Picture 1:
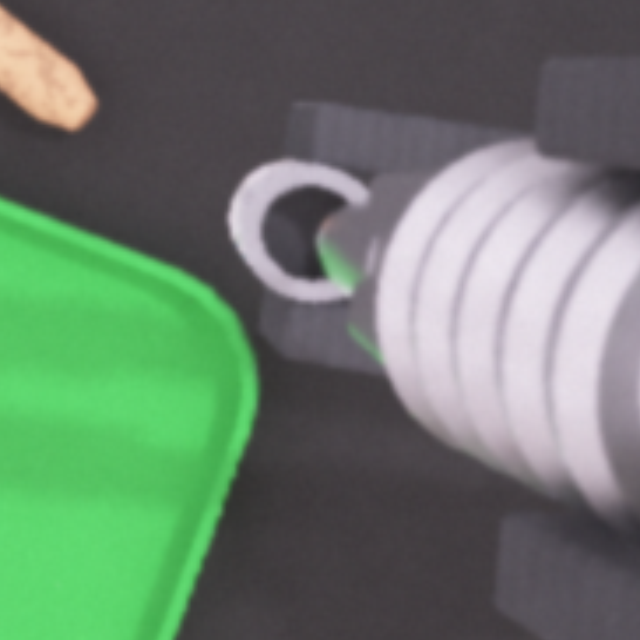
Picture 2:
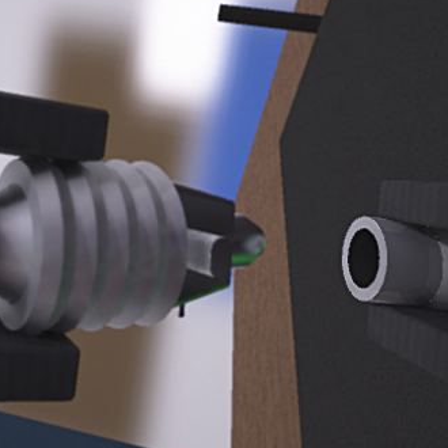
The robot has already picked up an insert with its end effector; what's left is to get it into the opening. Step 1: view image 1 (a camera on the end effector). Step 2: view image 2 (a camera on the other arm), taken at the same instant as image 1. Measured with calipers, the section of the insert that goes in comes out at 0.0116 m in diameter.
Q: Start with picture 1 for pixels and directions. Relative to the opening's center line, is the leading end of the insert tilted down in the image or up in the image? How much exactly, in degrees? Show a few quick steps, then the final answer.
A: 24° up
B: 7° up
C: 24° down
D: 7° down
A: Leading end at (345, 240)
30 mm back along its center line: (531, 303)
If it were straight, that would be at (388, 265)
The difference has a component of 38.0 px down in the image
At about 10.78 px/mm, that's 38.0 / 10.78 = 3.5 mm
Its rear end leans asin(3.5 / 30) = 7° that way, so its leading end points up in the image
Answer: B

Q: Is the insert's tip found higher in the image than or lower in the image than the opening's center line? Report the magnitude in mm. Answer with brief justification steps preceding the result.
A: Leading end at (345, 240), opening at (311, 233)
Gap along the axis ≈ 23.9 mm
Pushed straight in, it lands at (320, 225)
Its miss has a component of 7.4 px up in the image
Scale that way ≈ 7.66 px/mm
Offset = 7.4 / 7.66 = 1.0 mm
Answer: 1.0 mm higher

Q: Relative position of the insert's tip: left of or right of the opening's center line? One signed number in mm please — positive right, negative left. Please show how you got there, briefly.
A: Leading end at (345, 240), opening at (311, 233)
Gap along the axis ≈ 23.9 mm
Pushed straight in, it lands at (320, 225)
Its miss has a component of 8.9 px right
Scale that way ≈ 8.07 px/mm
Offset = 8.9 / 8.07 = 1.1 mm
Answer: 1.1
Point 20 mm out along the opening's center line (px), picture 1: (330, 245)
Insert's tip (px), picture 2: (253, 240)
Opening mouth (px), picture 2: (362, 258)
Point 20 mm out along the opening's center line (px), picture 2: (270, 247)
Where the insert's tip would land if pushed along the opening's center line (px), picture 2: (365, 253)

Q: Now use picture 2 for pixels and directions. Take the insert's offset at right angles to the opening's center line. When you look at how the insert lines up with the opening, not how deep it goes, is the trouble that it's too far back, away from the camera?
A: No
